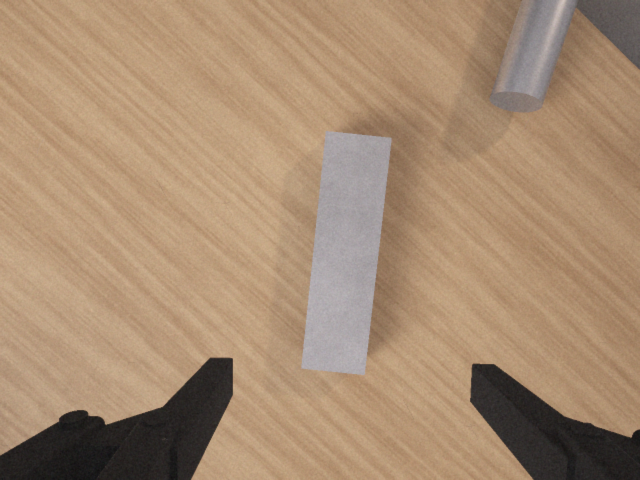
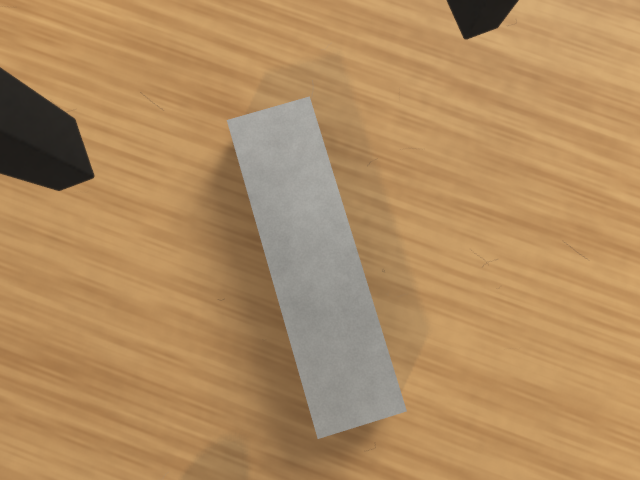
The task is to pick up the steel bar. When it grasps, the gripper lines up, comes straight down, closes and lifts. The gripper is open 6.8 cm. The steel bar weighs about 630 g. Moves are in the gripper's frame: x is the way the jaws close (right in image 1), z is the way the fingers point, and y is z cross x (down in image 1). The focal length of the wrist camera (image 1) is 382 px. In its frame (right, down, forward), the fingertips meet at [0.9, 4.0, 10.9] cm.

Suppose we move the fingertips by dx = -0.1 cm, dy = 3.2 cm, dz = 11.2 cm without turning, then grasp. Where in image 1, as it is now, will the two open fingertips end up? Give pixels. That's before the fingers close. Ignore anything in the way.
[274, 349] and [391, 352]

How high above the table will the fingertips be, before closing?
0.4 cm

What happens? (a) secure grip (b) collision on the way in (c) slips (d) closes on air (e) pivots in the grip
e

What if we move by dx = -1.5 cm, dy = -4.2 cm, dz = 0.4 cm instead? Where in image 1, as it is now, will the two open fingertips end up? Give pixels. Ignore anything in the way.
[183, 228] and [419, 234]

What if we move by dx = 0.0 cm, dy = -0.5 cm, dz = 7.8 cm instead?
[269, 300] and [408, 303]
